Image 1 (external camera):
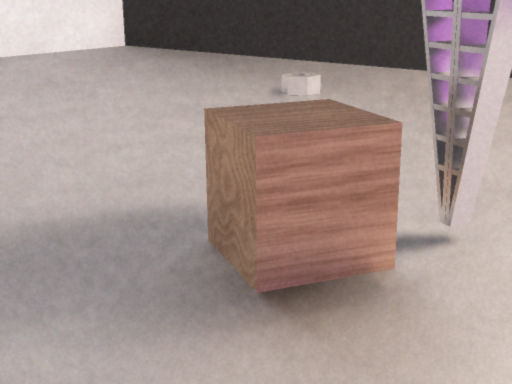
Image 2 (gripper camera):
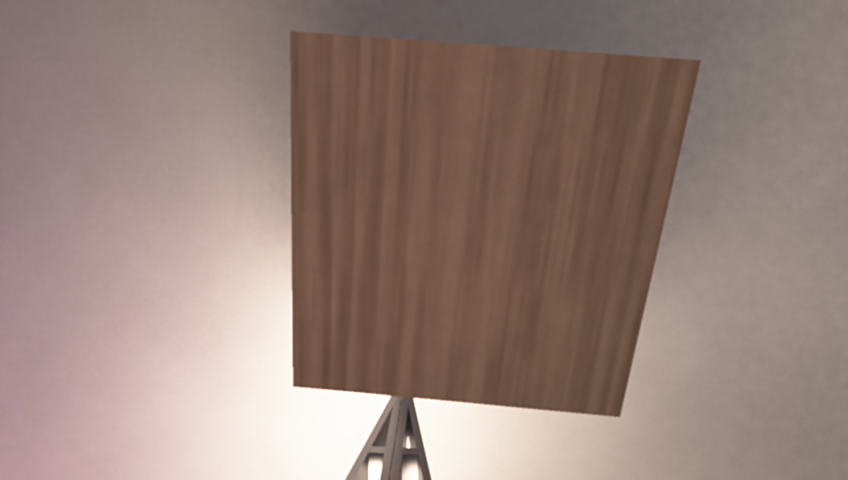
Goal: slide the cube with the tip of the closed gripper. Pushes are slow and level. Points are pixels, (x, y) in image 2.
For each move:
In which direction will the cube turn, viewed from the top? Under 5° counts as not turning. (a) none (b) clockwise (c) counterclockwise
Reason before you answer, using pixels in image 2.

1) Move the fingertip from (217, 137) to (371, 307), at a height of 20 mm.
Center of mass: (462, 212)
Looking along the push, its line passes 33 mm right of the center of mass.
Pushing on the right turns it counterclockwise.
Answer: c
